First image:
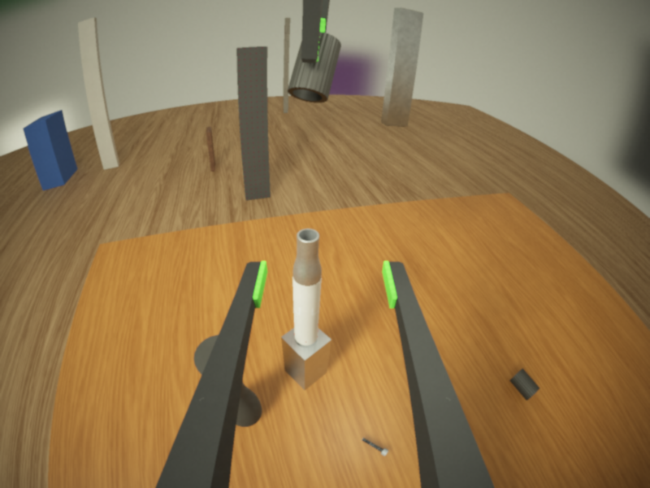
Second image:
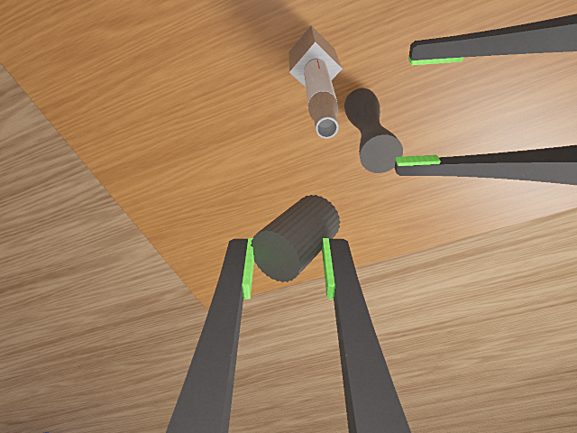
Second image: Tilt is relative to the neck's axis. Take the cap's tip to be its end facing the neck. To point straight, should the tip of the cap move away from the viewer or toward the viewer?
toward
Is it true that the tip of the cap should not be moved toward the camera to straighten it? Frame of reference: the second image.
No
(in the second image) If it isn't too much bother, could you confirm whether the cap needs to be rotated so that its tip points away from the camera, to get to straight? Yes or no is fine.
No
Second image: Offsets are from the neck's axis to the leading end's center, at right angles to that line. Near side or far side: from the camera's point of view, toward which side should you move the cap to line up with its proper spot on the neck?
Near side
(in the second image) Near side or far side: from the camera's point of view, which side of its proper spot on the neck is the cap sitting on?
Far side
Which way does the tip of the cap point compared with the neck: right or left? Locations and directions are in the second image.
Right
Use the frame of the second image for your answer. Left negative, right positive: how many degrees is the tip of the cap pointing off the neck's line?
29°
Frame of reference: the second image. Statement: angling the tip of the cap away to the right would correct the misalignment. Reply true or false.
false
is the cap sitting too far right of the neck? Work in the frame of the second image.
no
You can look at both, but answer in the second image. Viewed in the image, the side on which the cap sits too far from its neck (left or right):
Left
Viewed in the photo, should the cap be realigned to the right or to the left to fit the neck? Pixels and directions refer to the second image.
Right
